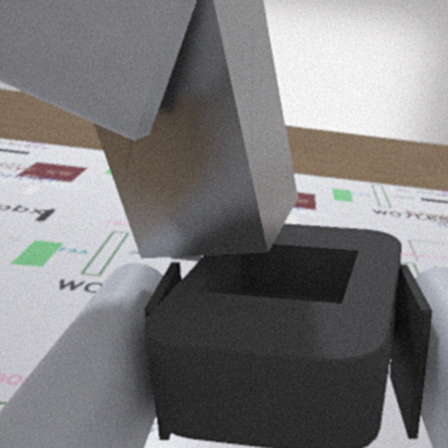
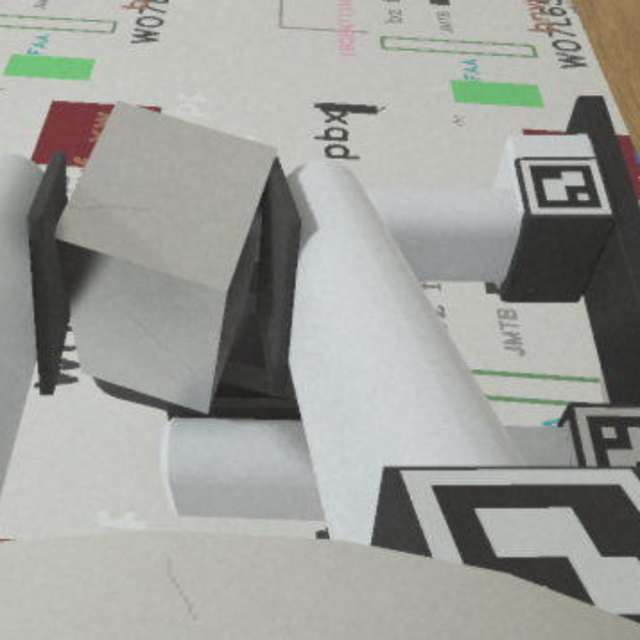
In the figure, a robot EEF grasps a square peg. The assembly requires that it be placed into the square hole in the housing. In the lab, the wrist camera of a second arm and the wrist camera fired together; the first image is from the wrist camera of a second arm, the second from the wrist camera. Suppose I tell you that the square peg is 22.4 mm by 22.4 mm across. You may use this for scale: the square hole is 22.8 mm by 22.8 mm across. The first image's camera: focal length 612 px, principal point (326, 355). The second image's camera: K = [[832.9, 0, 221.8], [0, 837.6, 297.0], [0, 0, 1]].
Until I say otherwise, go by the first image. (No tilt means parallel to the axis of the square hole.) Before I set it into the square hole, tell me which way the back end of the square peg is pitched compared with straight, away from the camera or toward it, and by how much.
Toward the camera by 3°
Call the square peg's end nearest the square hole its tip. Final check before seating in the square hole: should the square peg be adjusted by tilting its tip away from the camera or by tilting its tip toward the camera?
It should be adjusted by tilting its tip 3° toward the camera.
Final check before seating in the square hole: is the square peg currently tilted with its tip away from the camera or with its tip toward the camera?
It is tilted with its tip 3° away from the camera.
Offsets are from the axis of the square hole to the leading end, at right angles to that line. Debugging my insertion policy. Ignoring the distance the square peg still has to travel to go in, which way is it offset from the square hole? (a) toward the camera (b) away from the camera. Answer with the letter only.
b
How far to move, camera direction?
9 mm toward the camera.
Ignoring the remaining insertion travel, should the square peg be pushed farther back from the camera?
No.
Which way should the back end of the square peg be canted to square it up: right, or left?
It should be canted right.
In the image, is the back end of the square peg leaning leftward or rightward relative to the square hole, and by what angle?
Leftward, 10°
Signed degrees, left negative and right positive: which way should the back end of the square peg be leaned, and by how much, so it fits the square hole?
+10°
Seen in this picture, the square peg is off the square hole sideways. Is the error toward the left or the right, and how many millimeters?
Toward the left, 10 mm
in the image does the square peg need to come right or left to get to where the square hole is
right
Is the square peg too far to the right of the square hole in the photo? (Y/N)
N
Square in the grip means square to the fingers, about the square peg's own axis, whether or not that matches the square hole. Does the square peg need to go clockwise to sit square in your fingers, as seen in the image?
No
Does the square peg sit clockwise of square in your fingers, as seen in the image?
Yes
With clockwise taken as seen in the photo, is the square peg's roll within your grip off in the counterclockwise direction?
No
